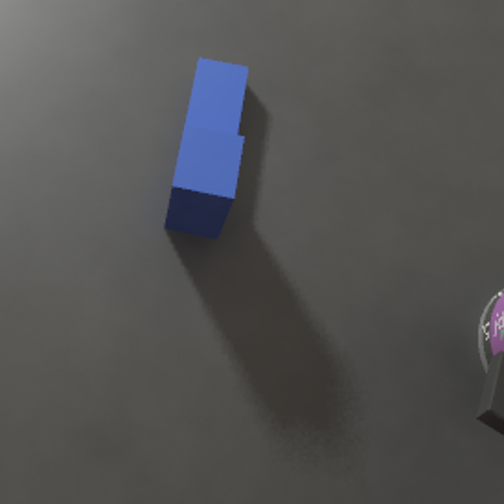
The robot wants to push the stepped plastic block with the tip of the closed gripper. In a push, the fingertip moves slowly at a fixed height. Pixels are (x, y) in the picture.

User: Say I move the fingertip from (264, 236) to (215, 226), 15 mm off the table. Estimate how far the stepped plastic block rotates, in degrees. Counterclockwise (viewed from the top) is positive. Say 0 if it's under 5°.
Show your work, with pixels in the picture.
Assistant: In the picture, it goes mostly left.
The center of mass is at (205, 160). Projected to the push's height, it's at (204, 165).
The push's line passes below the center of mass.
Pushing left, below the center of mass, turns it clockwise.
Answer: -13
